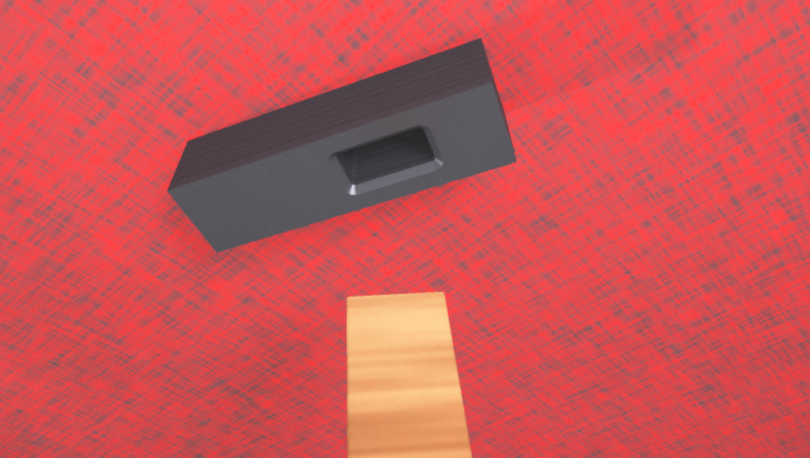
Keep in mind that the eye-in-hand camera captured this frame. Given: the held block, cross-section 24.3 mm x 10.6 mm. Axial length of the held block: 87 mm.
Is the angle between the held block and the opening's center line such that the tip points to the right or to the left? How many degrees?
left, 3°
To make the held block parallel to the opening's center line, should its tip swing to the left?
no
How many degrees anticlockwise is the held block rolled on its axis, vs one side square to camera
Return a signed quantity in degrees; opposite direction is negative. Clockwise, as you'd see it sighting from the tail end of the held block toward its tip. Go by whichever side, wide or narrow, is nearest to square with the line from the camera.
-3
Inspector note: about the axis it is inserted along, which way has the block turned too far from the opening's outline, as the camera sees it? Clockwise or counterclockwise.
clockwise
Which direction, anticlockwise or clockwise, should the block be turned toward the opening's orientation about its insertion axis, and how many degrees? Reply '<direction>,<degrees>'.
anticlockwise,21
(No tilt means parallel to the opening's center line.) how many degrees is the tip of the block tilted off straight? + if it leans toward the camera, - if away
-3°
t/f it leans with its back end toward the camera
true
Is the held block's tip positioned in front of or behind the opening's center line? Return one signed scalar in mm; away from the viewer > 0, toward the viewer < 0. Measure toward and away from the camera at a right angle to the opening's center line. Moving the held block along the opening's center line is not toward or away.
20.2
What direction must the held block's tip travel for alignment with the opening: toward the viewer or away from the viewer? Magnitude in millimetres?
toward, 20.2 mm
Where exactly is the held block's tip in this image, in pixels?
(395, 306)
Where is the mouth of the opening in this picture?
(385, 161)
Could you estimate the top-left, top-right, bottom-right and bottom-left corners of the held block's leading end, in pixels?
(349, 296), (441, 291), (439, 316), (351, 321)
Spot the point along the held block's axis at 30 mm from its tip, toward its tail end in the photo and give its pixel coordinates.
(404, 407)
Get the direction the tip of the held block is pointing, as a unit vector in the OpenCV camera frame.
[-0.07, -0.64, 0.77]
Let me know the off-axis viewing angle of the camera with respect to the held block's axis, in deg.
47°
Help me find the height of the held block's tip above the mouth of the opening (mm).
34.7 mm
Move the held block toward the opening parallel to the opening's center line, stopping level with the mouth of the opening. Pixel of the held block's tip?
(395, 217)
